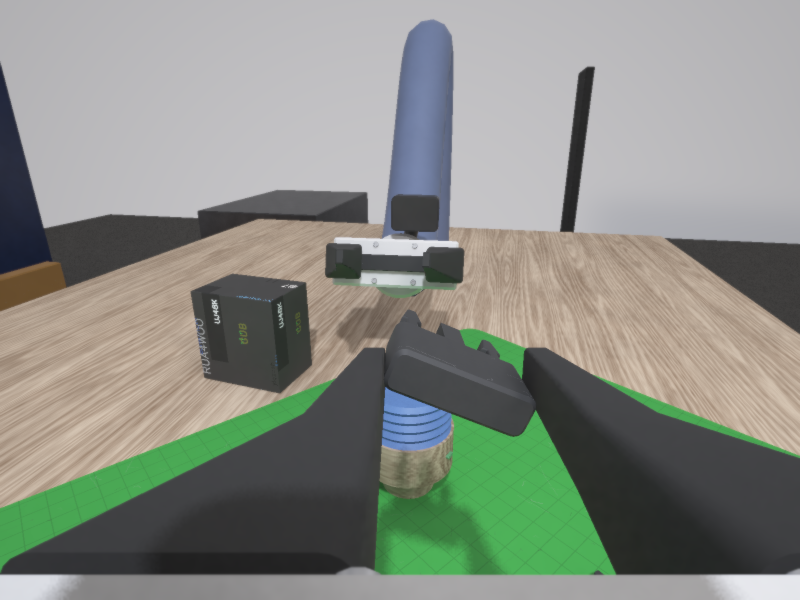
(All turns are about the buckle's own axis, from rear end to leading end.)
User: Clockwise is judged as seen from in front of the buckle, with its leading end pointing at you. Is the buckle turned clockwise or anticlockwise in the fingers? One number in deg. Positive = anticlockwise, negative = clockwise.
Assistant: 23
